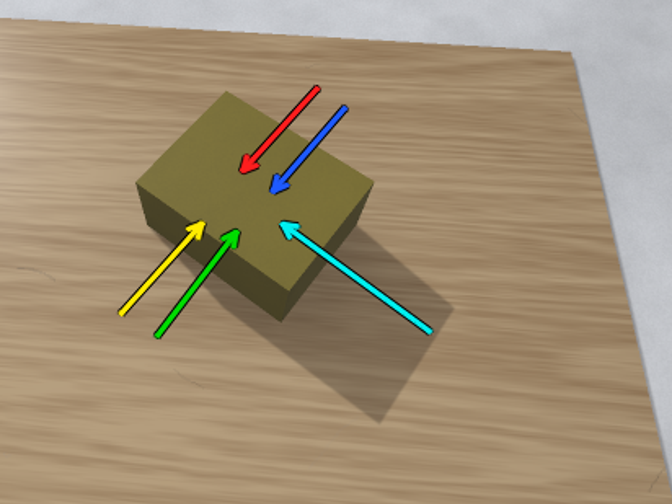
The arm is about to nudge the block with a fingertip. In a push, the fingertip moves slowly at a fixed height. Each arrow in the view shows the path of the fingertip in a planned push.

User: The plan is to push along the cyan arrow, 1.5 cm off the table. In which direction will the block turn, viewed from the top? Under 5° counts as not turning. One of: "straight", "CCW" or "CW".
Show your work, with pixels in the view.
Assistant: The push goes from [429, 331] to [282, 224].
In the view, it goes mostly left.
The center of mass is at [253, 204].
The push's line passes through the center of mass.
Pushing left, through the center of mass, slides it with almost no turn.
Answer: straight
